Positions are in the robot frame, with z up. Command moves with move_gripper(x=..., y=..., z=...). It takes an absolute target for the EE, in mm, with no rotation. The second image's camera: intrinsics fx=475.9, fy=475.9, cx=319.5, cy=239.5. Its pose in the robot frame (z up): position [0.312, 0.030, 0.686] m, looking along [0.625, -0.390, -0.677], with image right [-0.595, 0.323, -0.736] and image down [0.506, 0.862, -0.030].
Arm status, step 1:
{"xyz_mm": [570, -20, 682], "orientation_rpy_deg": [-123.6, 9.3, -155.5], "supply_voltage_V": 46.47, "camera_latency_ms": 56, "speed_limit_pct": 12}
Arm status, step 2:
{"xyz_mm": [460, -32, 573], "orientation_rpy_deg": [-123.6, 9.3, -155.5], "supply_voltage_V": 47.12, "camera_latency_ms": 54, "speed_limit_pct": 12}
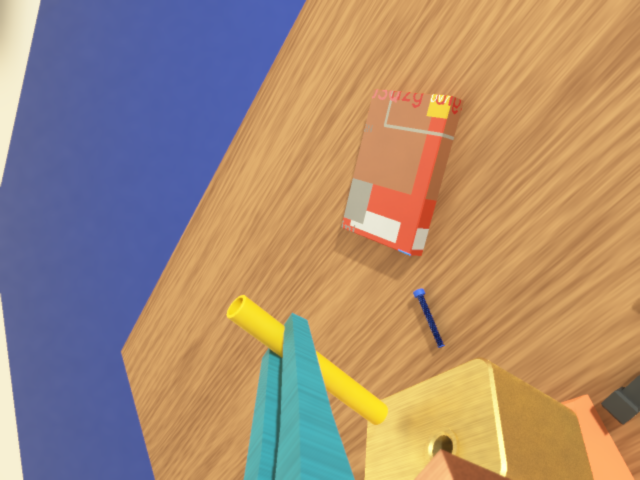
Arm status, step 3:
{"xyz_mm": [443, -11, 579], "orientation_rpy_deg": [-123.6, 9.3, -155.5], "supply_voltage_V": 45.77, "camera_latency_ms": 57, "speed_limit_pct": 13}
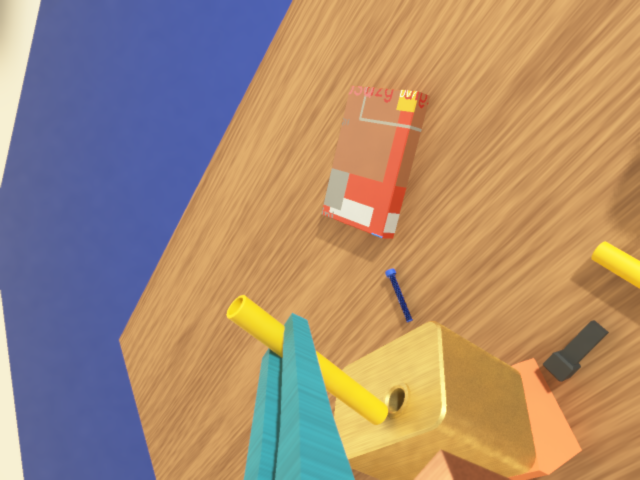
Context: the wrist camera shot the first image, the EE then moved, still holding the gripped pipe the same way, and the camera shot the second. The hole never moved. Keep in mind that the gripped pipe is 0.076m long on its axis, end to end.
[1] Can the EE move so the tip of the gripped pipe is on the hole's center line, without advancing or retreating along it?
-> move_gripper(x=436, y=-15, z=576)
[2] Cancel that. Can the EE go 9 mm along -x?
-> move_gripper(x=434, y=-11, z=579)
